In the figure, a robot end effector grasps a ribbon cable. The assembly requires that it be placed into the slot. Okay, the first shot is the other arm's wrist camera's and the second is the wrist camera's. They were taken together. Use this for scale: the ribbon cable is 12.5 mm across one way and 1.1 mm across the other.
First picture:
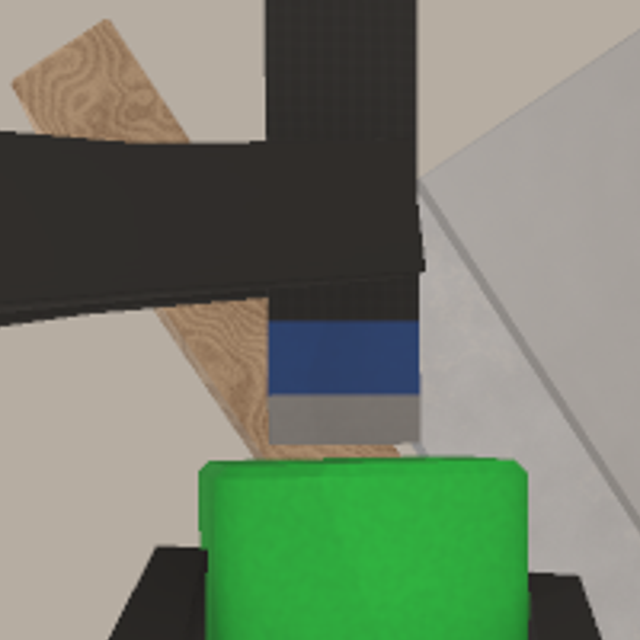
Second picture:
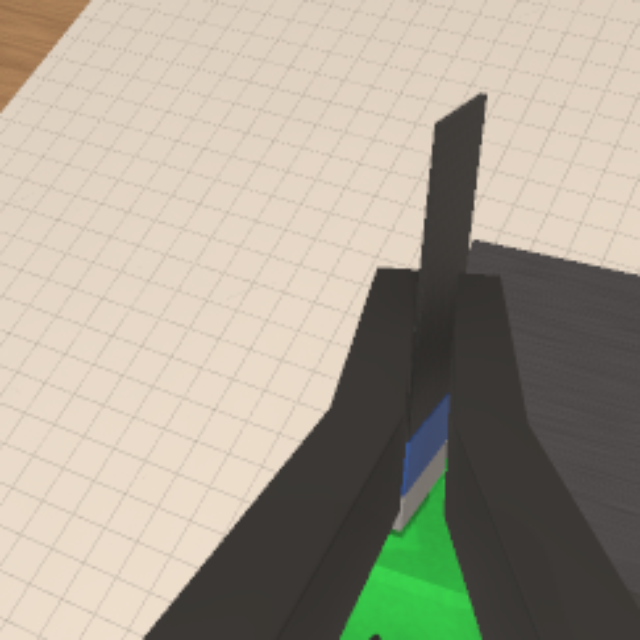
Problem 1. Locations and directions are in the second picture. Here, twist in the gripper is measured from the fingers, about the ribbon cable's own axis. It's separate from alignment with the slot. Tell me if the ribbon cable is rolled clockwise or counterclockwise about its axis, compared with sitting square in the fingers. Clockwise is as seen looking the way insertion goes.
Clockwise
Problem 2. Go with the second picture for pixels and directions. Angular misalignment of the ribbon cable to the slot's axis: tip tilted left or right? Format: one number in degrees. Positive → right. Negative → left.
-0.2
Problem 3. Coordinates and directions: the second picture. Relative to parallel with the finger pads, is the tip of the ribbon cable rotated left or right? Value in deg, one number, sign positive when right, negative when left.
-2.1
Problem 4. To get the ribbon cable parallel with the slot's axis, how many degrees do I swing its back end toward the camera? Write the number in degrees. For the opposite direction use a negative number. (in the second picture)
0.4
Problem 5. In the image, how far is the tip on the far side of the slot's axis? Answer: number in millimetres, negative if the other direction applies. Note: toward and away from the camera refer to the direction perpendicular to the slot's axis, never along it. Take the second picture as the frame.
-2
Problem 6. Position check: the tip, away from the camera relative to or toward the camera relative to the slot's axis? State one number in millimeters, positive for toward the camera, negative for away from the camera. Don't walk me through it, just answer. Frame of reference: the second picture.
2
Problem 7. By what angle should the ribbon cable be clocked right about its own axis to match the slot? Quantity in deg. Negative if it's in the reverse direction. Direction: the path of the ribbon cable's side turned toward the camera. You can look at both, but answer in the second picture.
0.0
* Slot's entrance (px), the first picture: (361, 460)
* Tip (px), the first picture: (344, 444)
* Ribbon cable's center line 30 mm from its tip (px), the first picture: (341, 75)
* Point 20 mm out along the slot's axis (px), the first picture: (358, 216)
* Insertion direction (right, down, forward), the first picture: [0.02, 1.00, 0.04]
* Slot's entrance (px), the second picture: (417, 500)
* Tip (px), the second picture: (418, 498)
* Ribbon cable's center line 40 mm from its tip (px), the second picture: (460, 121)
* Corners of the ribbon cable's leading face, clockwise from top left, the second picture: (434, 467), (444, 470), (400, 531), (390, 528)
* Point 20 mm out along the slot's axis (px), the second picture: (436, 327)
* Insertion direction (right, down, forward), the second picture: [-0.07, 0.92, 0.38]
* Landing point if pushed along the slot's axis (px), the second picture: (417, 509)
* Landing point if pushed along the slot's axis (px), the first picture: (344, 460)
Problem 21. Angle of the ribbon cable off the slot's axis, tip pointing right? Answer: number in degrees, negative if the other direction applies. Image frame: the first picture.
-0.4
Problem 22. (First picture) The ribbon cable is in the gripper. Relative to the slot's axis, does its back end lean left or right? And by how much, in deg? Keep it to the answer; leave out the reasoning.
Right, 0.4 deg
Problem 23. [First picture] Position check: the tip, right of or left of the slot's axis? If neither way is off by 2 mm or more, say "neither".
neither
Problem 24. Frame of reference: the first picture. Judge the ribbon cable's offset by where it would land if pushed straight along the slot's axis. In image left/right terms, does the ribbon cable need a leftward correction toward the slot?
No
